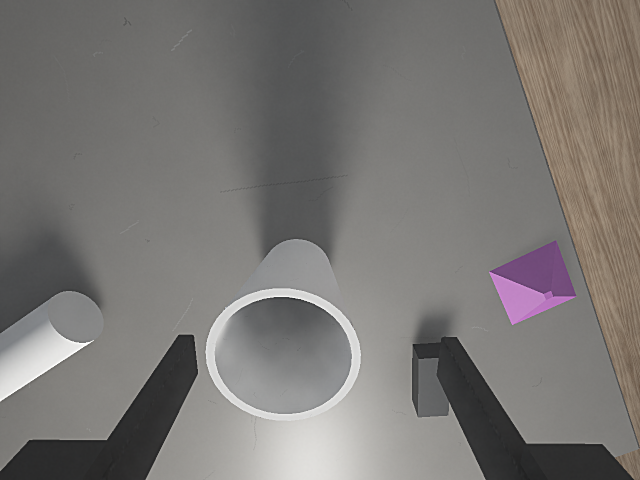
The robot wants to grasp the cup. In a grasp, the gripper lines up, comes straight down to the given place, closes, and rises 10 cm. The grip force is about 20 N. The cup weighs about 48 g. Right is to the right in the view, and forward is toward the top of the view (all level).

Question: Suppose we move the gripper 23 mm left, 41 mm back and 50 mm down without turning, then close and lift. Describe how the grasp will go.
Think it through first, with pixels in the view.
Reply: Open fingertips: [192, 362] and [350, 364]
Their height above the table: 60 mm
Way in: clear.
The fingers overlap it by 31 mm from their tips.
They only catch its edge, so the first finger pushes it aside.
Answer: A finger catches its edge, and pushes it aside.
